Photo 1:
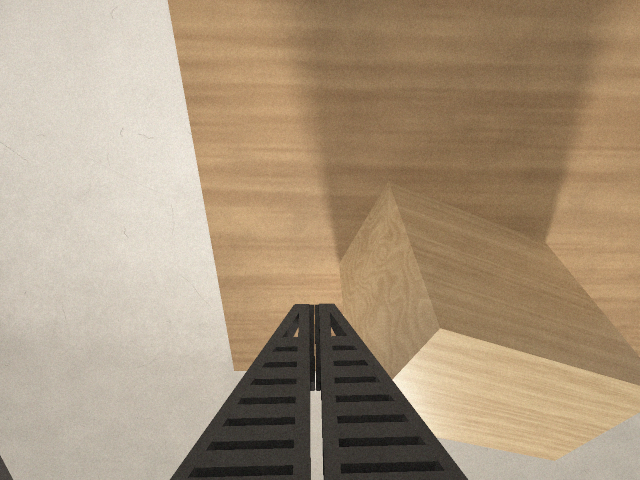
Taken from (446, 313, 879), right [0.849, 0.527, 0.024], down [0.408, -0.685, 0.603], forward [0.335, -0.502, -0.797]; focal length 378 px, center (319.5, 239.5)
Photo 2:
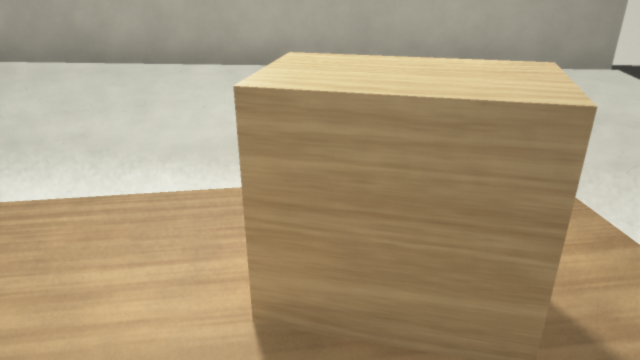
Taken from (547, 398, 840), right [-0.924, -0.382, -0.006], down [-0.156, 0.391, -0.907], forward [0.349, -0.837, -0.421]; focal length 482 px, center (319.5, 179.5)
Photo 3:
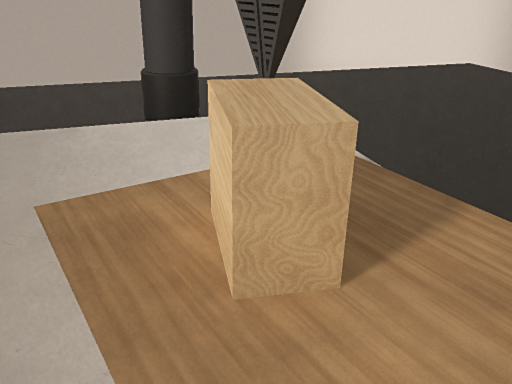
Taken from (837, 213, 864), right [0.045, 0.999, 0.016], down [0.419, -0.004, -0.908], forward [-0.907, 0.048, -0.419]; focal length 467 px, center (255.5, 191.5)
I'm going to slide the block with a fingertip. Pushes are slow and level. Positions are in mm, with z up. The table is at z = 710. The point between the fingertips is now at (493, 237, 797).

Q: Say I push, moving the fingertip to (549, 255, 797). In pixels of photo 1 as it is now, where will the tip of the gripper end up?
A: (481, 334)

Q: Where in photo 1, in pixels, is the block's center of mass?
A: (467, 314)

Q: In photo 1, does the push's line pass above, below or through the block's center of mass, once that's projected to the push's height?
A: Above it

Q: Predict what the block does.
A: It slides, and turns clockwise by about 15° (seen from above).

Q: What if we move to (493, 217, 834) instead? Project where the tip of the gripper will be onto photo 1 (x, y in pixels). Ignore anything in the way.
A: (276, 457)

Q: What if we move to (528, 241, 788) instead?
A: (403, 317)
